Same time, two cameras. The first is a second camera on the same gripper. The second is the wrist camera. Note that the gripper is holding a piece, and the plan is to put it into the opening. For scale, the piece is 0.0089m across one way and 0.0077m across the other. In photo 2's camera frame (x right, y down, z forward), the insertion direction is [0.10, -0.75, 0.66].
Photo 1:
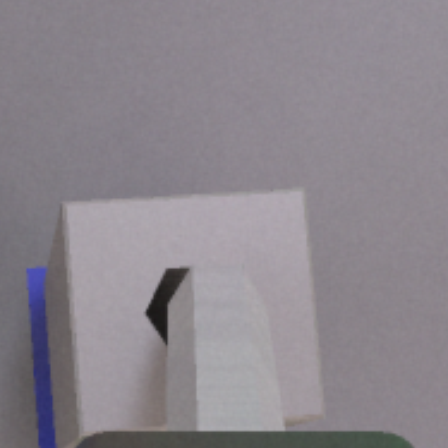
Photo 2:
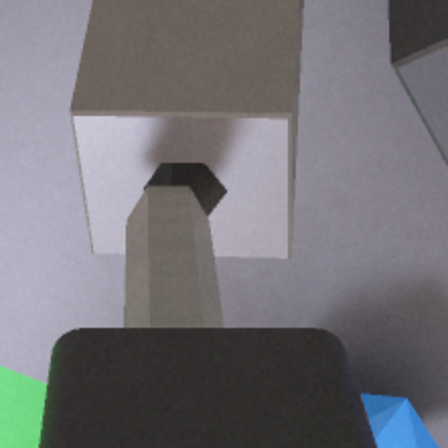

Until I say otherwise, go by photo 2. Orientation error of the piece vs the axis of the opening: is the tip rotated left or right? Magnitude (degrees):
4 degrees left
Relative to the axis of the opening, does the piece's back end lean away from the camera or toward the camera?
Toward
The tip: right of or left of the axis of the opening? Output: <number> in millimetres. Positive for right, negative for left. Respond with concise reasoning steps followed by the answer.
Tip at (167, 219), opening at (185, 190)
Gap along the axis ≈ 4.4 mm
Pushed straight in, it lands at (171, 190)
Its miss has a component of 13.6 px left
Scale that way ≈ 9.12 px/mm
Offset = 13.6 / 9.12 = 1.5 mm
So: -1.5
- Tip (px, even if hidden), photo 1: (216, 303)
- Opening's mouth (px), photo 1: (194, 310)
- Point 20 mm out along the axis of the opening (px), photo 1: (223, 282)
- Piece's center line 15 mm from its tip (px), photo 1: (221, 364)
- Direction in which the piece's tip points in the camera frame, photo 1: [-0.01, -0.37, 0.93]
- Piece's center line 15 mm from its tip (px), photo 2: (170, 271)
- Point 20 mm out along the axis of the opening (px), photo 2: (168, 331)
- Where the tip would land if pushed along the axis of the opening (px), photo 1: (210, 308)
